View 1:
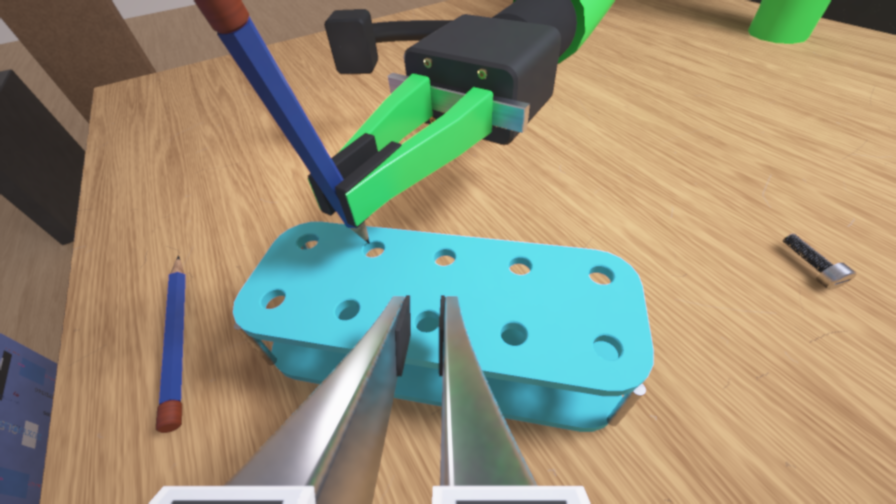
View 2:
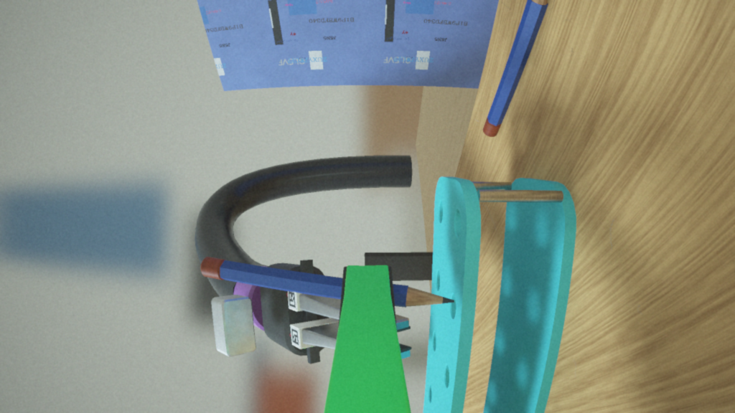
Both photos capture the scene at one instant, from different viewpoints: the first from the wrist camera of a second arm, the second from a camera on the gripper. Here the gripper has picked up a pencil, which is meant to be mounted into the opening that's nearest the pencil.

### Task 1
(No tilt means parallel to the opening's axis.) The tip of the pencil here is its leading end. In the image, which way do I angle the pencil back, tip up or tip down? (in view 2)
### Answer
Tip up

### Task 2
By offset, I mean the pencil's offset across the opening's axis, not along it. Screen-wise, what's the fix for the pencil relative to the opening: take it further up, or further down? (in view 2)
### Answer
Take it further down on the screen.

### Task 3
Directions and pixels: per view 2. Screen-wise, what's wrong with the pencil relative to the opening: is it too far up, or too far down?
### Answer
It's too far up on the screen.

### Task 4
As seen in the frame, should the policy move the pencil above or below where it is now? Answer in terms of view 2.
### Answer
Below

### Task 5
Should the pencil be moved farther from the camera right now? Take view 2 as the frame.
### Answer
Yes

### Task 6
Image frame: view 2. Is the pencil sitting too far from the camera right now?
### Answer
No

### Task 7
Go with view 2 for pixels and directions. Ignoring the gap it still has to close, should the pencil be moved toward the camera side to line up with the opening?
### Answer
No

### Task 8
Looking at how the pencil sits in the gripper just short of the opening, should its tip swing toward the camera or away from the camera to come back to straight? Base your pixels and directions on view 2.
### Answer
Its tip should swing 9.5° away from the camera.

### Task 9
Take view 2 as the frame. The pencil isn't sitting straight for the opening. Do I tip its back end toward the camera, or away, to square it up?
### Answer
Toward

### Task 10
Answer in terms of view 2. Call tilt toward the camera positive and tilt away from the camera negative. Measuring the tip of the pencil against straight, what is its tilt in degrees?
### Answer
+9.5°
